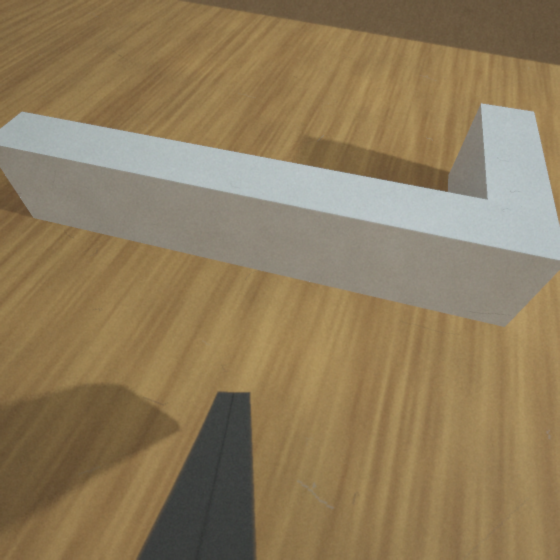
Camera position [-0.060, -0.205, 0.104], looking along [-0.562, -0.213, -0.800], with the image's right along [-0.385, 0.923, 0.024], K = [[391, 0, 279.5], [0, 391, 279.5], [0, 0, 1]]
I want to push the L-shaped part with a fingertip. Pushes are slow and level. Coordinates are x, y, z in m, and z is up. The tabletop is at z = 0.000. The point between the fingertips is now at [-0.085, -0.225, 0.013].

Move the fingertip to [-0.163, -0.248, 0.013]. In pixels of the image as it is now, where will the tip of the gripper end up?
[275, 182]

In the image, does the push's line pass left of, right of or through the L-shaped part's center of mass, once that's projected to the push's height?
Left of it

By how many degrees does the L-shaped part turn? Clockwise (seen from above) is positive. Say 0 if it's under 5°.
21

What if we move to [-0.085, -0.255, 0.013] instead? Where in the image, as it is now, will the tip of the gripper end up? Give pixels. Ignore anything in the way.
[126, 363]

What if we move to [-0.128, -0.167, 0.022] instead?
[522, 326]
